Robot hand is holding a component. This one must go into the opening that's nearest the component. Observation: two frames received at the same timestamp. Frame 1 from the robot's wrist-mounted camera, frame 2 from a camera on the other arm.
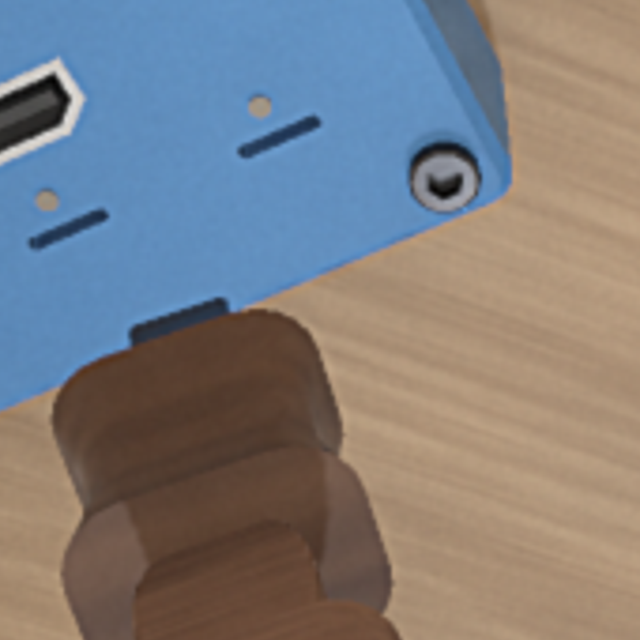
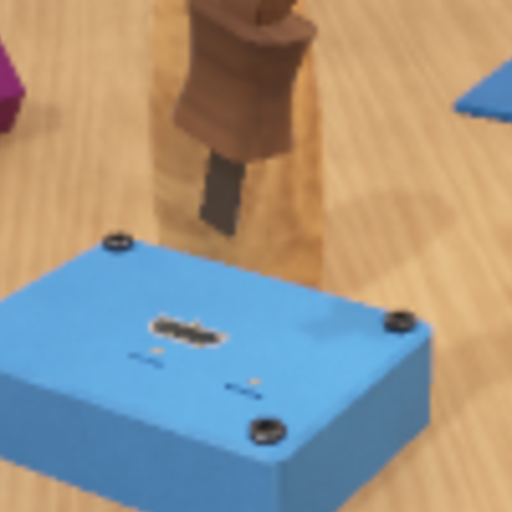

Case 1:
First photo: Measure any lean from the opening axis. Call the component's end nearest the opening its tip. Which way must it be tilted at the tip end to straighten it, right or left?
right

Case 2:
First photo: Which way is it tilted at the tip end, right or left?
left

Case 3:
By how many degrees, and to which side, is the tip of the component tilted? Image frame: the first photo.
9° to the left

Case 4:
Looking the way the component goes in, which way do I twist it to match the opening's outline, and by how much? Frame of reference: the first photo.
Counterclockwise, 12°

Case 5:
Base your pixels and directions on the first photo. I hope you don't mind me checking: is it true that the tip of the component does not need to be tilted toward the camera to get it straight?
No

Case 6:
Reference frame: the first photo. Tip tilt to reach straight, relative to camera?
9° toward the camera.

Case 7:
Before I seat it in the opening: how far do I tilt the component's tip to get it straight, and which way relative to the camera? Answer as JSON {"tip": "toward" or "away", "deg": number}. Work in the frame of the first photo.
{"tip": "toward", "deg": 9}

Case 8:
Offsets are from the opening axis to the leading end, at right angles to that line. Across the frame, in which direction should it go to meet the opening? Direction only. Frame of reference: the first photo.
right
